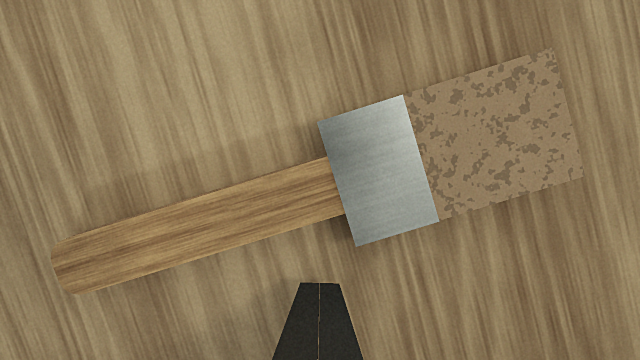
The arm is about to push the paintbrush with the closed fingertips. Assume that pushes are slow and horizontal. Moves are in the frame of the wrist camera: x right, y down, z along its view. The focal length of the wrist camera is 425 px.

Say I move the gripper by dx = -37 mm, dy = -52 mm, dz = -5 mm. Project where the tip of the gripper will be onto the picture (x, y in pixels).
(199, 132)

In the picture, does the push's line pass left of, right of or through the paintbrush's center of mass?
Left of it

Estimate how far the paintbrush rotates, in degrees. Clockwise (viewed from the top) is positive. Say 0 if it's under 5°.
29
